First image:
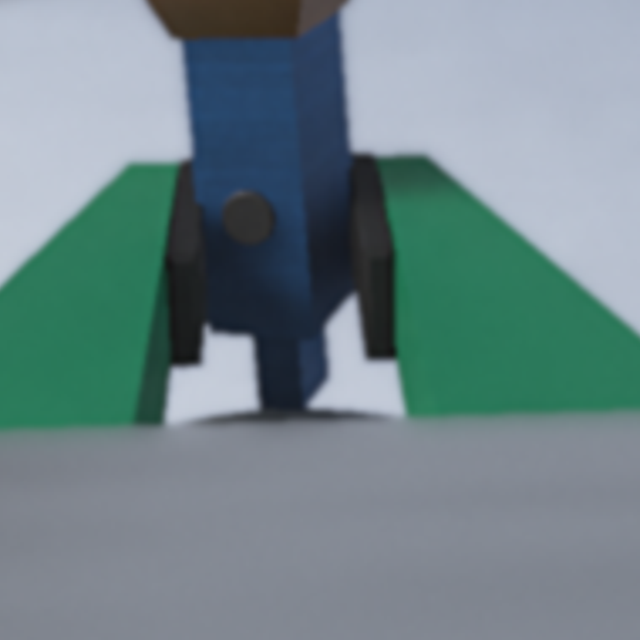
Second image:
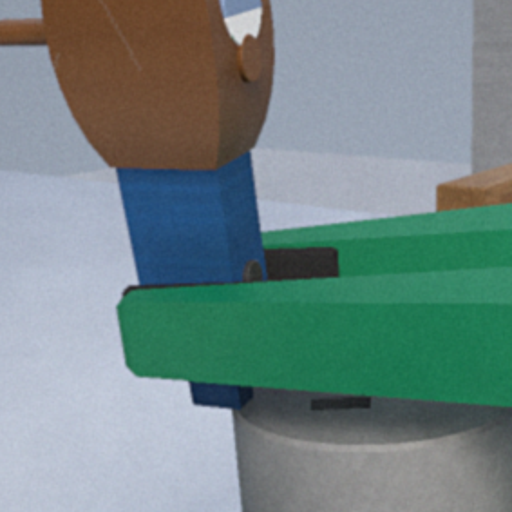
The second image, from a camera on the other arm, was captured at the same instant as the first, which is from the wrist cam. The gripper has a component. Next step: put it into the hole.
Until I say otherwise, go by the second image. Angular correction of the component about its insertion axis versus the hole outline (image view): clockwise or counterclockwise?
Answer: counterclockwise

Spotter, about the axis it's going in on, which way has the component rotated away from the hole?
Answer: Clockwise

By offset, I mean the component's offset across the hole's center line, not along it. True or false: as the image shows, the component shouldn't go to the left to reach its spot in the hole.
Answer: True

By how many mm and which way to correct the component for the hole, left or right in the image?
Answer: 12.1 mm right

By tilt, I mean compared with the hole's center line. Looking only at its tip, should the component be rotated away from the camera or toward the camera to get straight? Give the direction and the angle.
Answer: Toward the camera, 7.5°

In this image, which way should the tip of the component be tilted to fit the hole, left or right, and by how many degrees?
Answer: Left, 2.6 degrees

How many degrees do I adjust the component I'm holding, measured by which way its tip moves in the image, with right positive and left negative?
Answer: -2.6°

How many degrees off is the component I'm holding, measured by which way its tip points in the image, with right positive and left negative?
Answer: 2.6°

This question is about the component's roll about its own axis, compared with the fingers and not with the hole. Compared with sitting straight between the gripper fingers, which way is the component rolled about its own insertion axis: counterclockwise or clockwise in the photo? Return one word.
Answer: clockwise

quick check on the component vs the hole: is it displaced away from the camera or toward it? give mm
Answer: away from the camera, 1.9 mm
